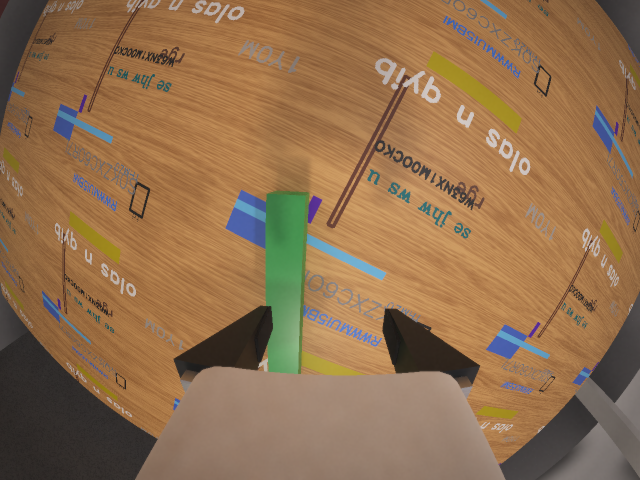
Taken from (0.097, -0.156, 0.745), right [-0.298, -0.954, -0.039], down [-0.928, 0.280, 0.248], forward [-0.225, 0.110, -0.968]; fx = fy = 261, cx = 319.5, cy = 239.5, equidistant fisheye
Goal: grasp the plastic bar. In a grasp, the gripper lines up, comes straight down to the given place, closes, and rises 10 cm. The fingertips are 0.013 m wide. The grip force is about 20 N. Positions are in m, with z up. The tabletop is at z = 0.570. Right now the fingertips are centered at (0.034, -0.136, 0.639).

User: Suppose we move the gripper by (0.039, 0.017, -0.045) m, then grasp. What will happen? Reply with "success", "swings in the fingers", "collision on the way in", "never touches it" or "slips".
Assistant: success
